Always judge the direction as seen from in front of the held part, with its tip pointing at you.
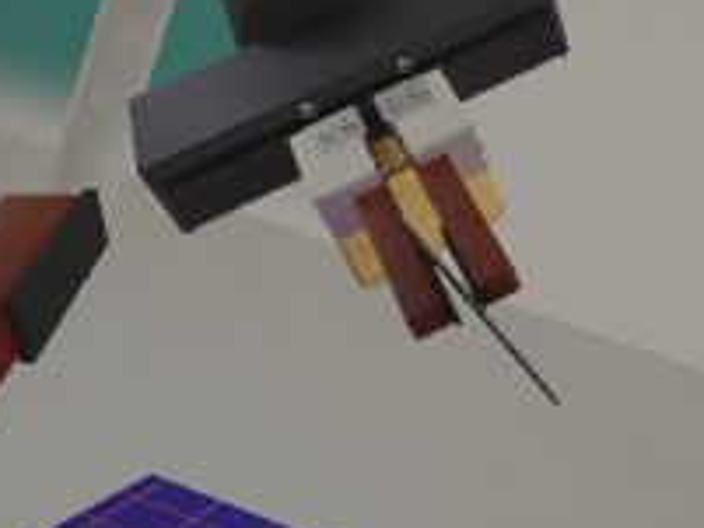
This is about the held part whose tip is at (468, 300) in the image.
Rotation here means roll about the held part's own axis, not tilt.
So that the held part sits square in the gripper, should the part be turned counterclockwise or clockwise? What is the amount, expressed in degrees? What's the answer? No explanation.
clockwise, 14.2°
